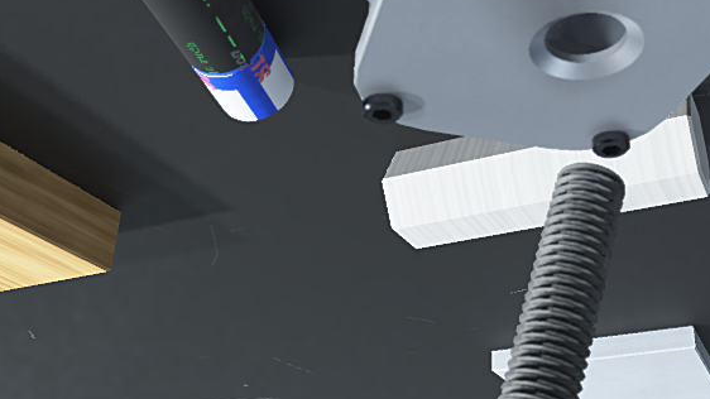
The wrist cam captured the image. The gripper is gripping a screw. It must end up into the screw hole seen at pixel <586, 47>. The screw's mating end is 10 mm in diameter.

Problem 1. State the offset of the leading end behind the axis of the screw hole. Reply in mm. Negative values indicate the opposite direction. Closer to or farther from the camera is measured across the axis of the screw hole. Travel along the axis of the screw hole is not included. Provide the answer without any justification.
17.9
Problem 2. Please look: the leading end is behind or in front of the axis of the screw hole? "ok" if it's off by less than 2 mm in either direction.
Behind
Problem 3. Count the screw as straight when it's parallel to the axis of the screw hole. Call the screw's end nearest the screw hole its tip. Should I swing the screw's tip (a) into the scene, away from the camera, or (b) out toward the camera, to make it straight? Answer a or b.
b
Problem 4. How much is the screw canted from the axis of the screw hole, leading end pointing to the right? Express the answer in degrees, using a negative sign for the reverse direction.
15
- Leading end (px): (591, 180)
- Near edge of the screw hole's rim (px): (584, 21)
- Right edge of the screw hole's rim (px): (628, 42)
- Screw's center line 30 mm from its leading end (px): (544, 379)
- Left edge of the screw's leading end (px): (558, 176)
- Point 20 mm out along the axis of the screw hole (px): (597, 185)
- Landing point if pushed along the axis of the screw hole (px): (587, 120)
